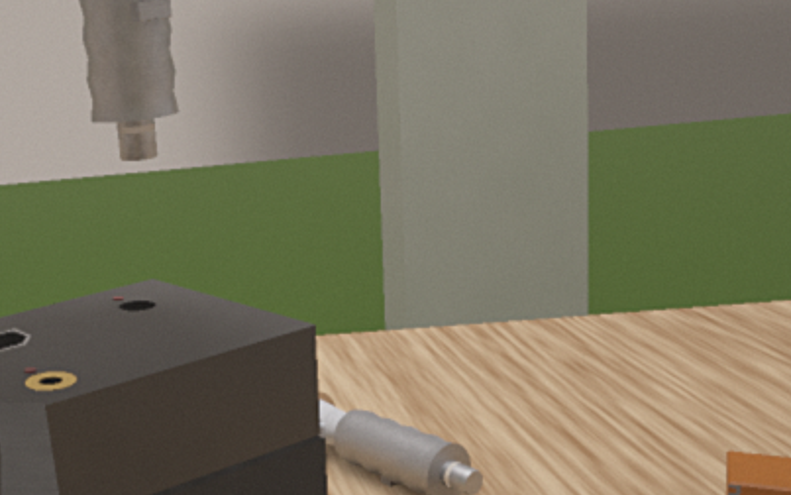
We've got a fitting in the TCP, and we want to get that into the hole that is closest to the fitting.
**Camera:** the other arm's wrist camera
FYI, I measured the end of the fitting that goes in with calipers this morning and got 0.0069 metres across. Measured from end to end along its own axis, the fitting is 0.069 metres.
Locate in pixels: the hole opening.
(137, 305)
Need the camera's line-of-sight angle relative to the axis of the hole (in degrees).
74°
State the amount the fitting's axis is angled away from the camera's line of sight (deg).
82°
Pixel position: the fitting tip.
(139, 158)
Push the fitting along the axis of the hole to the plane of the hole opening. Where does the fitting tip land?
(150, 308)
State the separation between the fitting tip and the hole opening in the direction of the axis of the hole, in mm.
28.8 mm
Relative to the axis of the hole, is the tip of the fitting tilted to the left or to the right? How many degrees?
right, 1°
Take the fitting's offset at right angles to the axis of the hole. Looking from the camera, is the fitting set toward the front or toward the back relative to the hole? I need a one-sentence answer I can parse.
It is set toward the front.
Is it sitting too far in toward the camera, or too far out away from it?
Too far in toward the camera
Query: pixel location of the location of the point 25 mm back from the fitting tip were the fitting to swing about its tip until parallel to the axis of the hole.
(128, 21)
